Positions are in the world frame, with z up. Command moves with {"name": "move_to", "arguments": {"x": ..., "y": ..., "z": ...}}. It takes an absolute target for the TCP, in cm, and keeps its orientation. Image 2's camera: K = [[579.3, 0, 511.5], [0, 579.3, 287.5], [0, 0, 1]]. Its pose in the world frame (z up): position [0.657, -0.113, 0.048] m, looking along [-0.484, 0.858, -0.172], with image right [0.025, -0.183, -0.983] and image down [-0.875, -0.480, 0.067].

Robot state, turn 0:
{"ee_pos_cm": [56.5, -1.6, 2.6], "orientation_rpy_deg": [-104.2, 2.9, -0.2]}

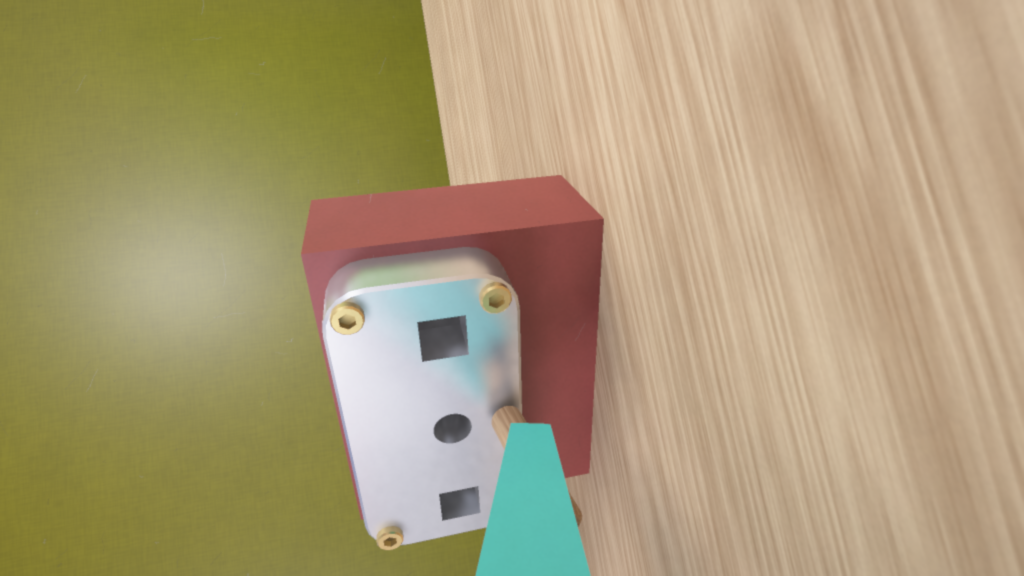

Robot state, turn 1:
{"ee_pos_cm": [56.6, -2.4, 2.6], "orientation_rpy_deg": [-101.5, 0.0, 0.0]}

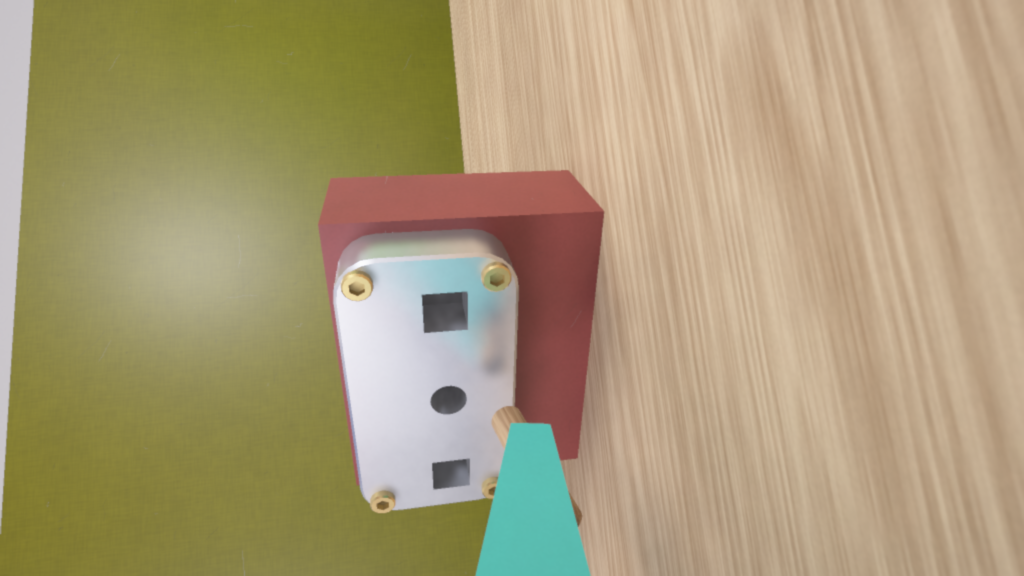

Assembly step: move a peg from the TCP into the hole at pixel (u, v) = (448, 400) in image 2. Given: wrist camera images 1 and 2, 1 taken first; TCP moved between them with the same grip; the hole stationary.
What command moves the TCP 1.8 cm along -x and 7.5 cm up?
{"name": "move_to", "arguments": {"x": 54.8, "y": -2.4, "z": 10.1}}
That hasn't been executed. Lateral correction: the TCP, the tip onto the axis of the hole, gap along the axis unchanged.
{"name": "move_to", "arguments": {"x": 56.5, "y": -2.4, "z": 3.8}}
